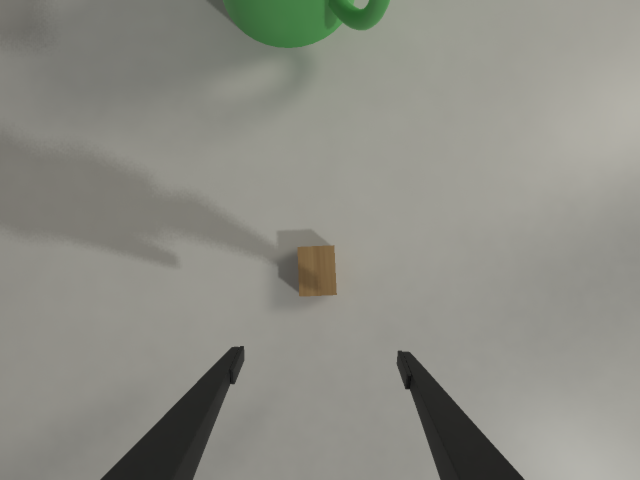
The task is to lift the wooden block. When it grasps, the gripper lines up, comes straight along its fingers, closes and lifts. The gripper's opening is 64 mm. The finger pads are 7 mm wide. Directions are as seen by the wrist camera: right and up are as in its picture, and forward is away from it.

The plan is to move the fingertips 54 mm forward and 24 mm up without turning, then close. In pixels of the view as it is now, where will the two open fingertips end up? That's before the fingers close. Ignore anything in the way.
(265, 278) and (373, 281)

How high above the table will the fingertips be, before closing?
4 mm

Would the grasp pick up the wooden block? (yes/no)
yes

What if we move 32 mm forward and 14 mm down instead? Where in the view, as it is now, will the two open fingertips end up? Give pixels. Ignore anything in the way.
(259, 357) and (381, 360)

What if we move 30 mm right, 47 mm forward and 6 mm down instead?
(317, 332) and (429, 335)

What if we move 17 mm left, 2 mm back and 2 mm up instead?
(202, 349) and (357, 354)
